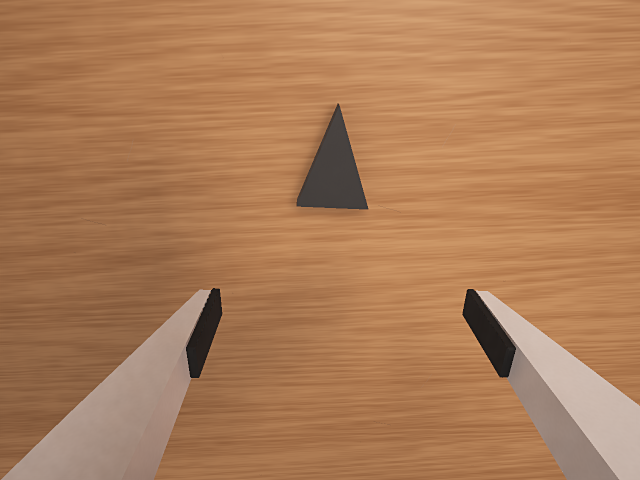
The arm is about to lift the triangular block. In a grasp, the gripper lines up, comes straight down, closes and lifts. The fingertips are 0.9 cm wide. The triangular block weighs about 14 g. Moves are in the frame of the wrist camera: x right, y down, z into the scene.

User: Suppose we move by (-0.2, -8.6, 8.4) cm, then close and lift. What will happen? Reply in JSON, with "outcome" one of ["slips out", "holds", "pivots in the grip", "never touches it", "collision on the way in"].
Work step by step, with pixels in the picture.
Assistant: Open fingertips: (258, 109) and (402, 111)
Their height above the table: 0.7 cm
Way in: clear.
The fingers overlap it by 0.7 cm from their tips.
Width at the pads: 0.4 cm
Once gripped, the pads press on it about 20° from head-on.
Weight: about 14 g
Center of mass: (334, 172), 3.2 cm horizontally from the middle of where it's gripped
The pads can hold that.
Answer: {"outcome": "holds"}

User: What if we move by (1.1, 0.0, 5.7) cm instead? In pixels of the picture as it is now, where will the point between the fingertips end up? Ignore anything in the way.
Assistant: (360, 281)

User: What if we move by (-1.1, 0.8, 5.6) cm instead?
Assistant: (312, 300)
